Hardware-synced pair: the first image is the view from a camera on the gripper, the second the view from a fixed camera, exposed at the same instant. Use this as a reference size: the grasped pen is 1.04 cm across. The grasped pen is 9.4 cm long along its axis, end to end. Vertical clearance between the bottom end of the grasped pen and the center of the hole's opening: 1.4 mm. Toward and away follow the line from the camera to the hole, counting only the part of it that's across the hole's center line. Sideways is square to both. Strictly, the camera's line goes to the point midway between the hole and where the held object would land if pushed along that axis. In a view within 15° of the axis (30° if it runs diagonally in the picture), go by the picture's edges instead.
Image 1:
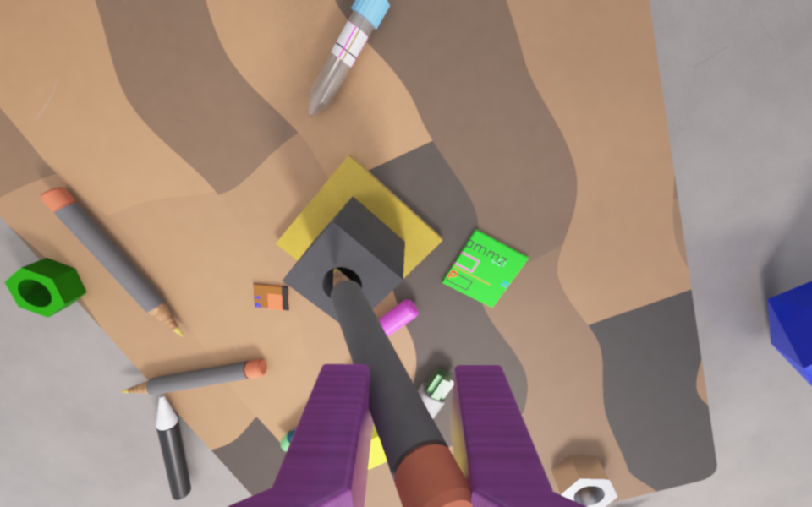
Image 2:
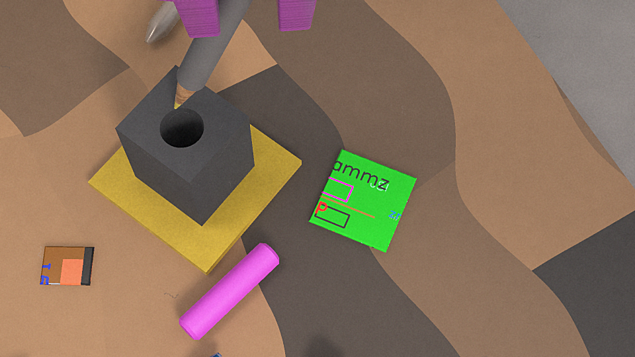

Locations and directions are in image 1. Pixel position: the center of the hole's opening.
(342, 285)
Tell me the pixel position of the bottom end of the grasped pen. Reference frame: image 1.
(335, 269)
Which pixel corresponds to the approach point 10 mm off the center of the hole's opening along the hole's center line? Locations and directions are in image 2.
(178, 114)
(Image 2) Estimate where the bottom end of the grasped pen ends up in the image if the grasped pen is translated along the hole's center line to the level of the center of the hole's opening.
(175, 109)
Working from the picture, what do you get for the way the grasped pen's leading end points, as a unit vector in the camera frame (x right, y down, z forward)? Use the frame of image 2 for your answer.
[-0.38, 0.40, 0.83]
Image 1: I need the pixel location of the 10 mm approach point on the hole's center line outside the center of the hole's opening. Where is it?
(337, 297)
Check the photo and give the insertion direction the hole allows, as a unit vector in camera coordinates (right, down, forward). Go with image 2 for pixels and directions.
[-0.01, 0.39, 0.92]
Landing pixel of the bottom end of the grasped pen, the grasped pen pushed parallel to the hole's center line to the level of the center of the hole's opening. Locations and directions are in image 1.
(336, 268)
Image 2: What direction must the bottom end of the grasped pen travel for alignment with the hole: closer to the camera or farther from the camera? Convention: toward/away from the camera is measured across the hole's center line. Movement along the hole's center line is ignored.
closer
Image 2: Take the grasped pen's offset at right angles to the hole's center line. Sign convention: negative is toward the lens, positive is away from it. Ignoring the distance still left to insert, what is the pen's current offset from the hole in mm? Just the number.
7.7
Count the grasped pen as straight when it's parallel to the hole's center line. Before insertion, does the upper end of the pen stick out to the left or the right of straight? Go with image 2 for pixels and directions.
right
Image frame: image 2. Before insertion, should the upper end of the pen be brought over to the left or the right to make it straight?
left
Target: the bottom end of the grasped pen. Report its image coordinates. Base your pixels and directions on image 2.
(175, 107)
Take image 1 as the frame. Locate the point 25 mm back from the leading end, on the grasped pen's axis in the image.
(348, 299)
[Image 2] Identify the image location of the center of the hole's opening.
(181, 127)
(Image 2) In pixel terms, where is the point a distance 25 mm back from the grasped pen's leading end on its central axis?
(194, 72)
